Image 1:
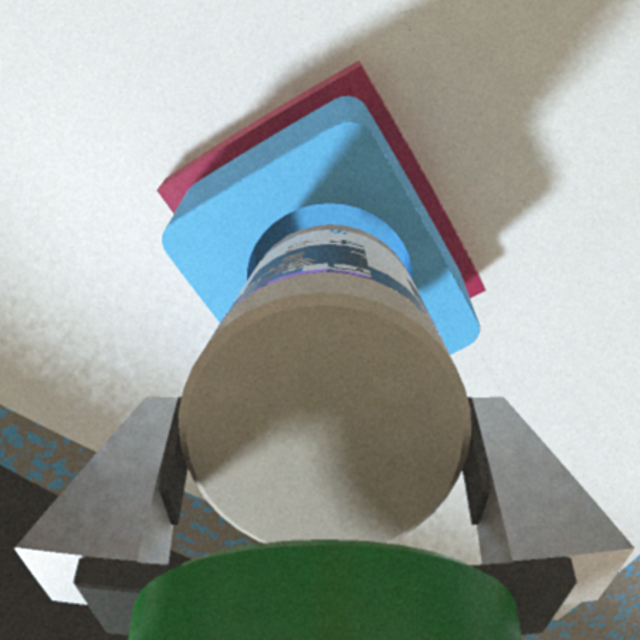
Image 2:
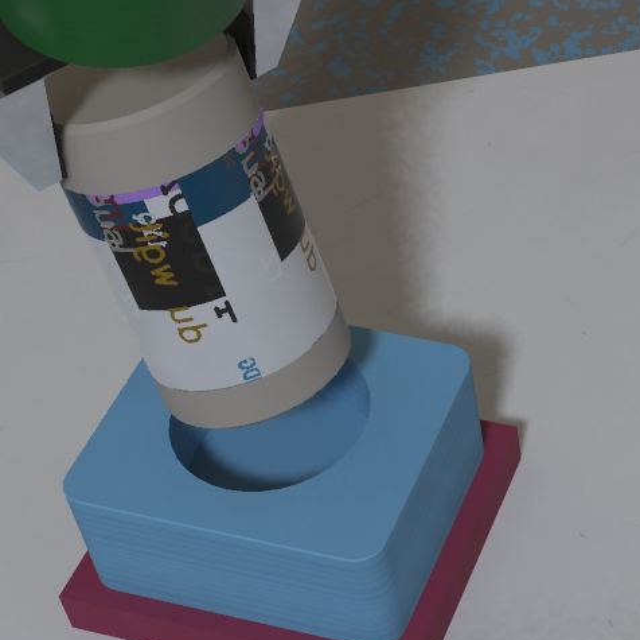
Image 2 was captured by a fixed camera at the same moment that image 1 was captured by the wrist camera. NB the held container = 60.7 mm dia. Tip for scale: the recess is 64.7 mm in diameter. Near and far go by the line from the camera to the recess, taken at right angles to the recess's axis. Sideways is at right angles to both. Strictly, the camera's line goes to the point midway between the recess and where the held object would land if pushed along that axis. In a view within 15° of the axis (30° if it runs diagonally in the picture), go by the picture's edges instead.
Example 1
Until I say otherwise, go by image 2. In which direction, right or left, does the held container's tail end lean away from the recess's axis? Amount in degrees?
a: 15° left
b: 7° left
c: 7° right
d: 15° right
b
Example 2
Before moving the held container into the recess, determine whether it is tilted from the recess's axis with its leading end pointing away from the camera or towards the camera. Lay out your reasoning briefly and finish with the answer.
If it were straight, the held container would be seen about 44° from end-on
It's seen about 58° from end-on
Its tail end leans 58 - 44 = 14° away from the camera, so its leading end points towards the camera
Answer: Towards
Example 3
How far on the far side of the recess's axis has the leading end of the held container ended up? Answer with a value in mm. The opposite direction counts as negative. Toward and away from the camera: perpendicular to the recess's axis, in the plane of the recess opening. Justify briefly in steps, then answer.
Image 2: leading end at [260, 370], recess at [270, 412]
Image 1: leading end at [331, 307], recess at [329, 281]
Let g be the gap along the axis, d the offset away from image 2's camera, and s the offset to the right in image 2
s ≈ 0.5 mm
In image 2 it looks 13.8 mm out along the axis: 0.68 g + 0.73 d = 13.8
In image 1 it looks 9.2 mm out along the axis: 0.46 g - 0.82 d + 0.35 s = 9.2
Solving: g = 20.0 mm, d = 0.2 mm
Answer: 0.2
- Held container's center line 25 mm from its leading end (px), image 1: [330, 326]
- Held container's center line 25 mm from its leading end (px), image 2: [232, 306]
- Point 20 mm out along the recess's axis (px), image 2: [258, 371]
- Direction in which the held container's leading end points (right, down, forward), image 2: [0.21, 0.81, 0.55]
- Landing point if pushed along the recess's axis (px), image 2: [271, 411]
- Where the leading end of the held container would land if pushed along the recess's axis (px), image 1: [331, 281]
